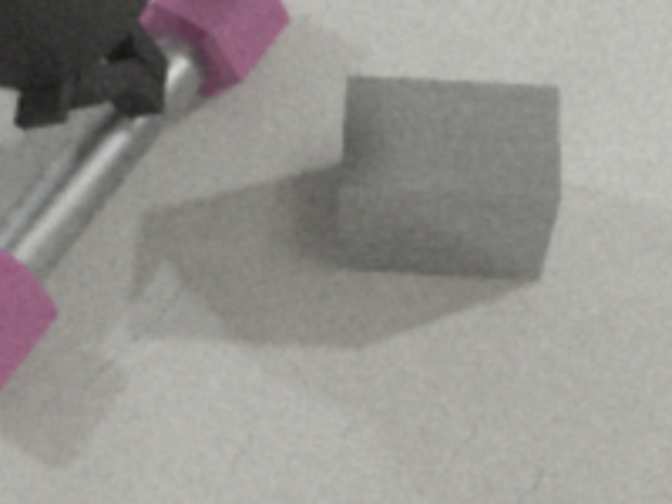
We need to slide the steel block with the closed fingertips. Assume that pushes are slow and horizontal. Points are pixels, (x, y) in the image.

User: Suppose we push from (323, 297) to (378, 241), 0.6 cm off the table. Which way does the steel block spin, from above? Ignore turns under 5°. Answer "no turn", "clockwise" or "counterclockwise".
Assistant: clockwise
